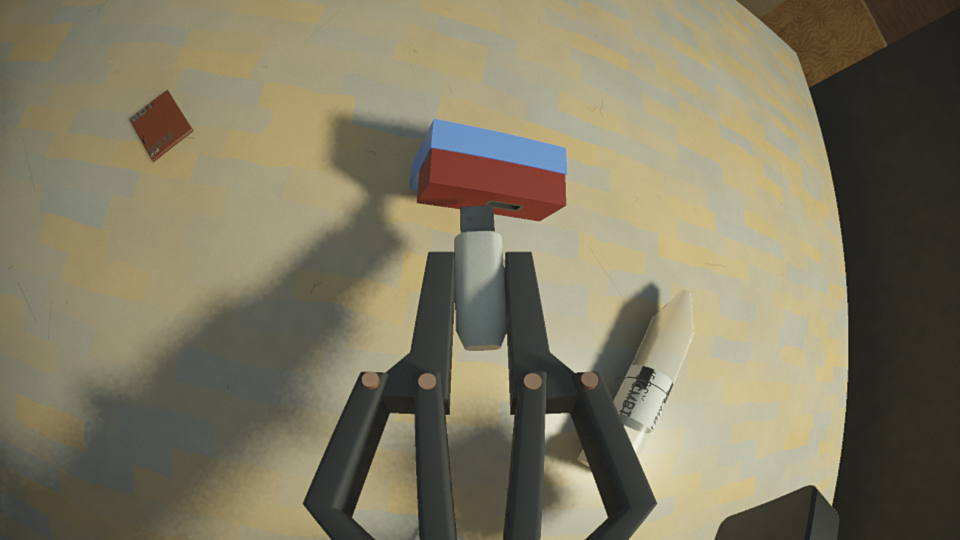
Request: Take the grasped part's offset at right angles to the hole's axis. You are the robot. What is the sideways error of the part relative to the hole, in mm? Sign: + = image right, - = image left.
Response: -10.2 mm
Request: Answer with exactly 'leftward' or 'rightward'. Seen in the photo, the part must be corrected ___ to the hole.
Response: rightward
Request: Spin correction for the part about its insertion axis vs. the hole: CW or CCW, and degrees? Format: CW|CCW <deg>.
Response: CW 20
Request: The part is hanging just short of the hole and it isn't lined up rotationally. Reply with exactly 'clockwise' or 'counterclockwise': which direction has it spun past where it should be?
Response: counterclockwise
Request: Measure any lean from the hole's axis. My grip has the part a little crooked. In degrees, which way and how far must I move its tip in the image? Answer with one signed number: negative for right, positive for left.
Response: -4°
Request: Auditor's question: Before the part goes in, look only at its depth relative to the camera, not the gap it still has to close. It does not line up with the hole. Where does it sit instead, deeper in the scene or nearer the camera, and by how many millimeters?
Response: Nearer the camera, 9.8 mm
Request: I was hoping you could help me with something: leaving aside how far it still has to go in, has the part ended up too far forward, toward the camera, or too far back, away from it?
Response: forward
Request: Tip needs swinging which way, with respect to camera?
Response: Toward the camera.
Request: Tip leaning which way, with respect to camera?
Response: Away from the camera.
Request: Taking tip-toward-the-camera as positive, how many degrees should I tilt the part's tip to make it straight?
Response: 14 degrees
